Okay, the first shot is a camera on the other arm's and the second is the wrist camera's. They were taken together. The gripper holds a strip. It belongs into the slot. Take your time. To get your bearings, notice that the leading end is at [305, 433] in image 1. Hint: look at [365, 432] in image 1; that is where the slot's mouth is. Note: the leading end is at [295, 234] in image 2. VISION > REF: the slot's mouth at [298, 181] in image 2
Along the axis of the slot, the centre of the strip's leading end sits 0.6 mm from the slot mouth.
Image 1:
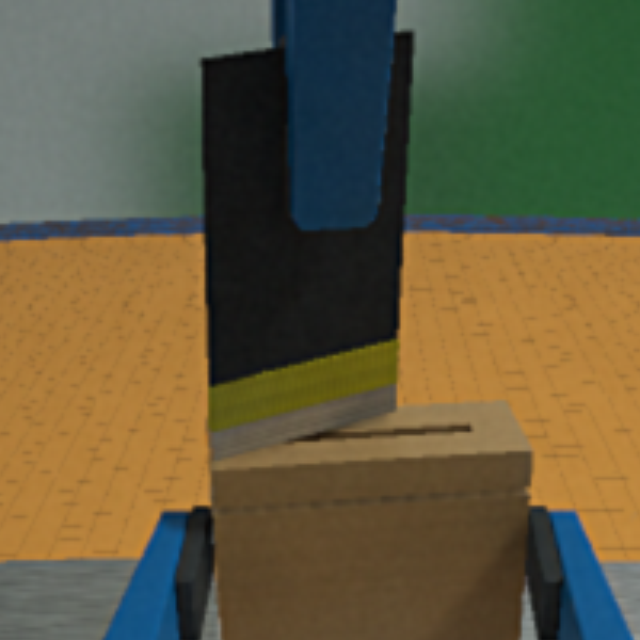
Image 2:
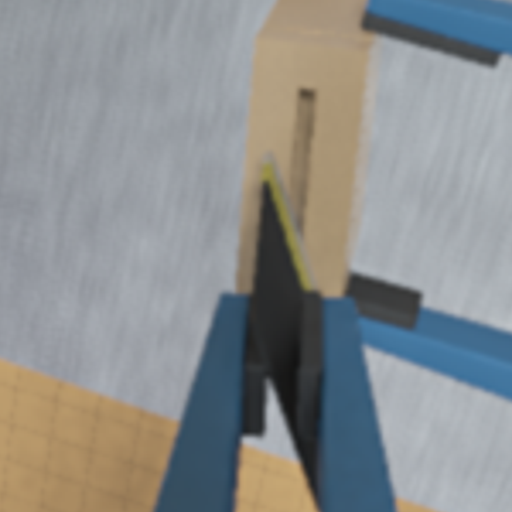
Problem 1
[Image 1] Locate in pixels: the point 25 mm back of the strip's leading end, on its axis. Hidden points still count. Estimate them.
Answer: [307, 244]

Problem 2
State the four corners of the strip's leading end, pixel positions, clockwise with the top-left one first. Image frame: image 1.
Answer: [209, 456], [391, 406], [396, 411], [214, 461]

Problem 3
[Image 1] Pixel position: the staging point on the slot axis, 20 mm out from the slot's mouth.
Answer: [366, 277]

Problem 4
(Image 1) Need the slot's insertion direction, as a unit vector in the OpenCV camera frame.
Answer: [-0.03, 0.83, 0.56]

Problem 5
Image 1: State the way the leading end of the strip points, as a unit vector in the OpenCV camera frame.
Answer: [-0.06, 0.76, 0.65]

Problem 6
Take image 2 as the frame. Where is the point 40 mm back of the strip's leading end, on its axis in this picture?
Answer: [289, 381]

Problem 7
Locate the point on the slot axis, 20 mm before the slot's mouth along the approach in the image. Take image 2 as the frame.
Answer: [276, 243]

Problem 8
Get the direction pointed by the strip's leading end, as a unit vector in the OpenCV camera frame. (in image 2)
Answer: [-0.04, -0.53, 0.85]

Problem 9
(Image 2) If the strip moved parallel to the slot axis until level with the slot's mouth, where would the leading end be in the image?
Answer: [296, 232]

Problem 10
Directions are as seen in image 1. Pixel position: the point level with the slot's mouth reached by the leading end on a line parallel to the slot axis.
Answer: [305, 437]

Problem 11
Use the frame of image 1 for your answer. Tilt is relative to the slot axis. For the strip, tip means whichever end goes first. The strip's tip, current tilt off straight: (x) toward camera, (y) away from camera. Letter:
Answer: y

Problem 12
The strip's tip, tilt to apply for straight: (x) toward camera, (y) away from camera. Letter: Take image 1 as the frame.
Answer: x

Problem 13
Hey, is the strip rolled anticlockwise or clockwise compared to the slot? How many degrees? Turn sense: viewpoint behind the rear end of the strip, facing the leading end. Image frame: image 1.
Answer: Anticlockwise, 22°

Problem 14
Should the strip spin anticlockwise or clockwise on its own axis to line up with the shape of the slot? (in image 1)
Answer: Clockwise

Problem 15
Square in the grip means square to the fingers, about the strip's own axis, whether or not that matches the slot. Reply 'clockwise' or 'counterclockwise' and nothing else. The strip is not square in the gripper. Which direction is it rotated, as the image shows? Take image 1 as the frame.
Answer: counterclockwise

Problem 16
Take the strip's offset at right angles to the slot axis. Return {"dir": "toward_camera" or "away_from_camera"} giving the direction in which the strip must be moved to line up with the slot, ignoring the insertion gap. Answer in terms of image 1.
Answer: {"dir": "away_from_camera"}

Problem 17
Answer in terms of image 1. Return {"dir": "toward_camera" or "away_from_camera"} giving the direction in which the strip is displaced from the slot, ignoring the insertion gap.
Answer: {"dir": "toward_camera"}
